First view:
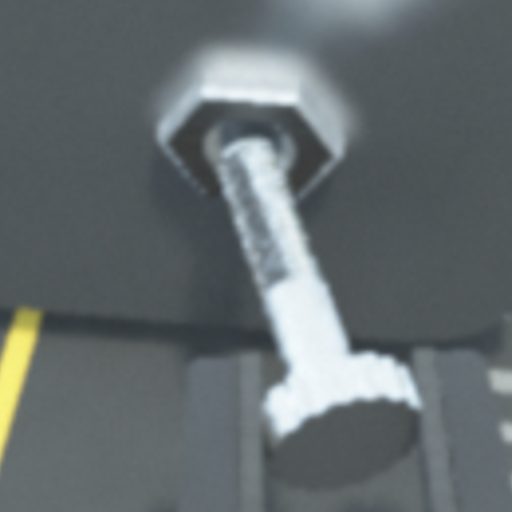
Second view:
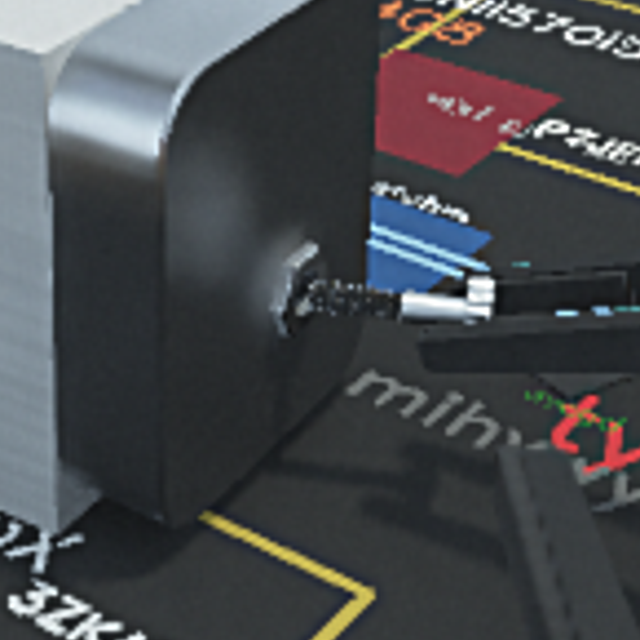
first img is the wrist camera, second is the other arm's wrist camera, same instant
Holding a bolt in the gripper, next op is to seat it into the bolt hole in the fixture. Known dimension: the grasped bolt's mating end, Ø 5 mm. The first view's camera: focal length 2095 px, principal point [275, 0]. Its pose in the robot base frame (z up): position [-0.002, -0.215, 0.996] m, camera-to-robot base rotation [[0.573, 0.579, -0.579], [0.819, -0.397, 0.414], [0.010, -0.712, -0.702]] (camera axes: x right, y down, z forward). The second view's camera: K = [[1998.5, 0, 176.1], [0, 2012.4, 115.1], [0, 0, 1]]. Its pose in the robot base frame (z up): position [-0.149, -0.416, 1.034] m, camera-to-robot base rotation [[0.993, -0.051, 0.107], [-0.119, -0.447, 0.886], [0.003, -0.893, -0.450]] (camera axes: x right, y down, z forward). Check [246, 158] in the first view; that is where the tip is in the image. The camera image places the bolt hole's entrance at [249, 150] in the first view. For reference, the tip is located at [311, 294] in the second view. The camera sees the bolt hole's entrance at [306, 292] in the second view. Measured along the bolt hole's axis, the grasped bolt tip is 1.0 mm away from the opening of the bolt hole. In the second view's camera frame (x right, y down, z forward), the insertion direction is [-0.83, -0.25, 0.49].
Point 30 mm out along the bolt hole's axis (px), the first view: [205, 464]
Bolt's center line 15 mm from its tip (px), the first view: [297, 303]
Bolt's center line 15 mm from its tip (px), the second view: [406, 307]
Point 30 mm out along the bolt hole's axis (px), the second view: [478, 351]
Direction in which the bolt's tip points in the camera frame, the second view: [-0.98, -0.11, 0.19]
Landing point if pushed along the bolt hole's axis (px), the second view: [305, 292]
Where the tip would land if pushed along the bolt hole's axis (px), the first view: [247, 150]

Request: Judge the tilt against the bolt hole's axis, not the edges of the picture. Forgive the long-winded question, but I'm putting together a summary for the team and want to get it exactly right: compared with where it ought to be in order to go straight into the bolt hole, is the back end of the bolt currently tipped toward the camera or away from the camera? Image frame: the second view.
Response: Away

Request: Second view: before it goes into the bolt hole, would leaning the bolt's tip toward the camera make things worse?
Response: yes

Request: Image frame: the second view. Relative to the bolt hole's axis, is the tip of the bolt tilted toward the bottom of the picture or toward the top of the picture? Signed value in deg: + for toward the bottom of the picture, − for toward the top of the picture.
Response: 11.5

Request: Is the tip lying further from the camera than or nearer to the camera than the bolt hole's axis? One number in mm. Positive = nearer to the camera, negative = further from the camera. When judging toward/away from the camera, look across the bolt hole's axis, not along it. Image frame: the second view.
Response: 0.1
